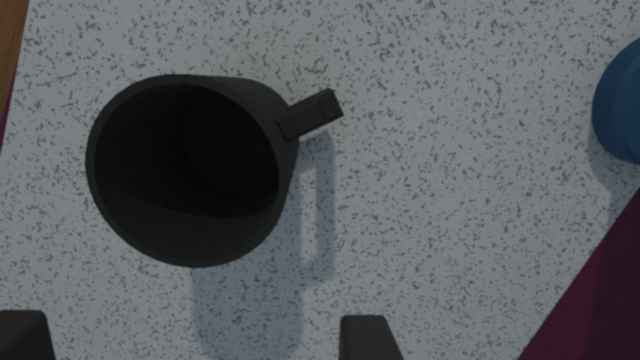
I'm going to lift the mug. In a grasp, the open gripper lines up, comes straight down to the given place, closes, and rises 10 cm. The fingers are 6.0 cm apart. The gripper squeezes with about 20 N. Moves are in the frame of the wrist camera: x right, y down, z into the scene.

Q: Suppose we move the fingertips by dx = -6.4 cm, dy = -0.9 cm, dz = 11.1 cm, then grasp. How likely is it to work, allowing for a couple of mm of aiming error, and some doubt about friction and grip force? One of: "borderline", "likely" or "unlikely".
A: unlikely
